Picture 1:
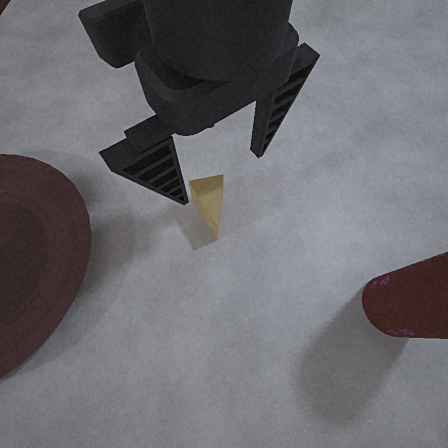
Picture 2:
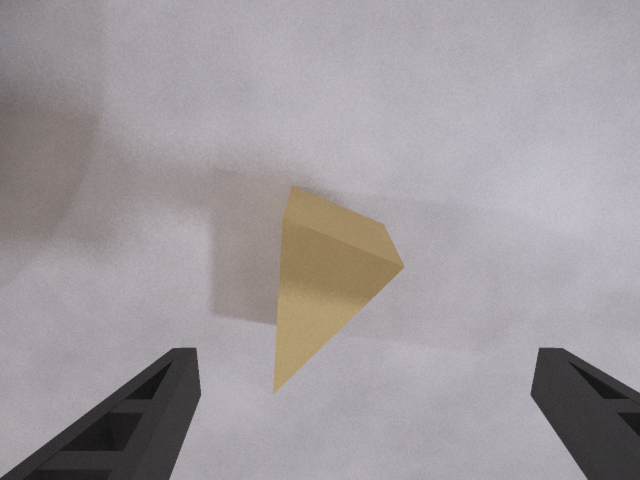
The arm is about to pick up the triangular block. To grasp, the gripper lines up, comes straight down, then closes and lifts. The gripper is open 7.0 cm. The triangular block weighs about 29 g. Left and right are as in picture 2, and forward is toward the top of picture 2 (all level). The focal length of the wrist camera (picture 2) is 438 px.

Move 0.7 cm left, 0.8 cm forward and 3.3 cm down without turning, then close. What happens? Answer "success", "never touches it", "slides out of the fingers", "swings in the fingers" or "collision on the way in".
success

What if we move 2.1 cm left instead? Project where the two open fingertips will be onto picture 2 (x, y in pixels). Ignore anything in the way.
(99, 371) and (435, 371)

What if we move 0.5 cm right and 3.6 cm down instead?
(248, 296) and (493, 296)
